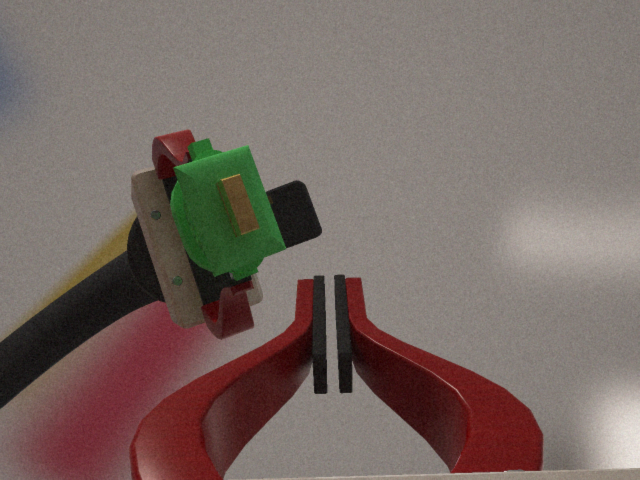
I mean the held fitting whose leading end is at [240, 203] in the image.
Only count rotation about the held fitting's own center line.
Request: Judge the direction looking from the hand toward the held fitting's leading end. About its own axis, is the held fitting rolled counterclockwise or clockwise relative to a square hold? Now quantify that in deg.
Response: 2.6° clockwise
